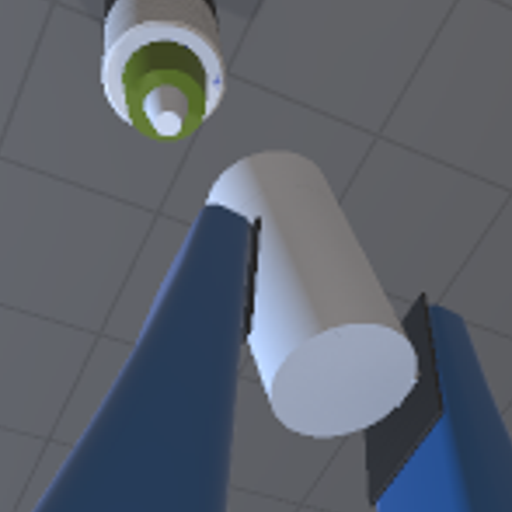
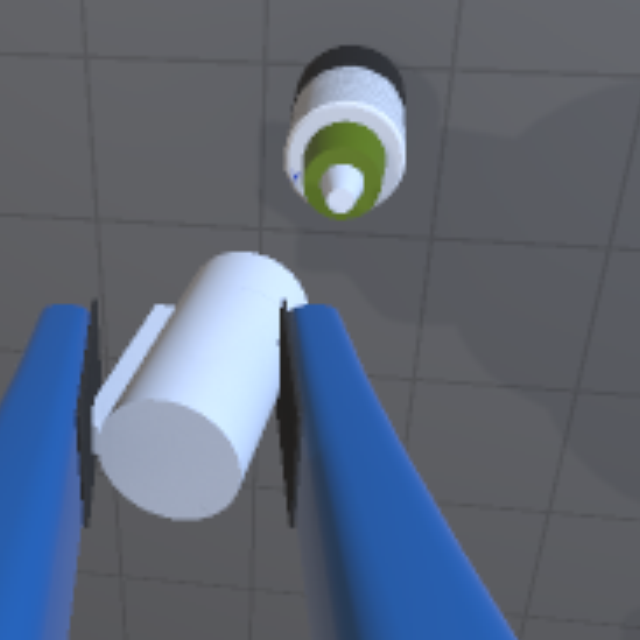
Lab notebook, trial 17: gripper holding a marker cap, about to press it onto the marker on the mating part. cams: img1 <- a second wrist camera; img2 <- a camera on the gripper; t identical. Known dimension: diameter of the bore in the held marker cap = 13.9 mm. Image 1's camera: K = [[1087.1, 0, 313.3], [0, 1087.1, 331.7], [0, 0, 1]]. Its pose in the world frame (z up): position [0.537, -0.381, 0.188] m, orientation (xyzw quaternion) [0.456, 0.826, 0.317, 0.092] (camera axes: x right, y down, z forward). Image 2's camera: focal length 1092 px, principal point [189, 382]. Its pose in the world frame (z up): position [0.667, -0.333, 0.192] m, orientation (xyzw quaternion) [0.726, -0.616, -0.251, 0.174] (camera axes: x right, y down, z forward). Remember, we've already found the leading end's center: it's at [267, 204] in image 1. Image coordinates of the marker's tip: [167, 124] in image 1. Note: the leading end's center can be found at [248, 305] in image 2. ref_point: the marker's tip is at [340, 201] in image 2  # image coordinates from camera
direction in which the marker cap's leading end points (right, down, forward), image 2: [0.30, -0.55, 0.78]

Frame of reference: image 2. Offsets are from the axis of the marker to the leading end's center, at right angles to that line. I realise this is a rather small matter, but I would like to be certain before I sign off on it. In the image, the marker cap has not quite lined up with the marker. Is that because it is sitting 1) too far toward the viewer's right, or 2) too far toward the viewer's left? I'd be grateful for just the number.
2

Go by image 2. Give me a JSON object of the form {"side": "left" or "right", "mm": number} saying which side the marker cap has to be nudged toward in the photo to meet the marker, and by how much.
{"side": "right", "mm": 10.5}

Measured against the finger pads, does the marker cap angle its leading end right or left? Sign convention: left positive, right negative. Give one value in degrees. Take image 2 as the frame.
-17

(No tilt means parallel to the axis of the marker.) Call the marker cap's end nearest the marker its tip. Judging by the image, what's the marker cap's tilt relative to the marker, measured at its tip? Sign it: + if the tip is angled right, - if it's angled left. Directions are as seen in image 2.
9°

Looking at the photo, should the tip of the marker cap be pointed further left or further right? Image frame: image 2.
It should be pointed further left.
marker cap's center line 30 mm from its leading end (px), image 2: [180, 438]
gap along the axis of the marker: 23.3 mm
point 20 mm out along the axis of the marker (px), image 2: [335, 265]
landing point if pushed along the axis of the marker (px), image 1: [251, 122]

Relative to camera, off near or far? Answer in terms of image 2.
Far

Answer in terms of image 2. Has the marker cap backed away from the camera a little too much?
Yes
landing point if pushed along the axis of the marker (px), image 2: [264, 227]
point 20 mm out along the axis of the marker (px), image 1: [172, 194]
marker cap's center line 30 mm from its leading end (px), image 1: [332, 355]
